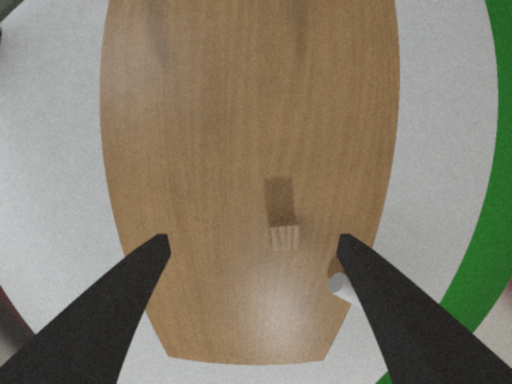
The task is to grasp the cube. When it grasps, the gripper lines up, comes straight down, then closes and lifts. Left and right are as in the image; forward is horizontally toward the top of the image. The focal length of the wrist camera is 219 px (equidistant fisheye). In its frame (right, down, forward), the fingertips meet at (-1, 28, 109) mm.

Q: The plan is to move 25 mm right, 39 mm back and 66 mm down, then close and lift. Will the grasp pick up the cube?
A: Yes

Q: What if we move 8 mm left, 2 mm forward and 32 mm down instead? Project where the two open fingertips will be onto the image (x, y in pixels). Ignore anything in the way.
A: (174, 213) and (311, 214)

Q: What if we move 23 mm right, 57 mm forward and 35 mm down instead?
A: (214, 127) and (361, 132)

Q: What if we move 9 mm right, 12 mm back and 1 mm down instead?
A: (189, 260) and (348, 258)

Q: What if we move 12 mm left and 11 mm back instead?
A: (153, 258) and (313, 261)

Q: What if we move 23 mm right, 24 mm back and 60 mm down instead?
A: (226, 229) and (334, 227)

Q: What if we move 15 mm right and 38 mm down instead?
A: (208, 213) and (339, 212)

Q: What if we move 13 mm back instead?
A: (172, 261) and (333, 261)

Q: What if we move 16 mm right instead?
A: (197, 244) and (363, 241)
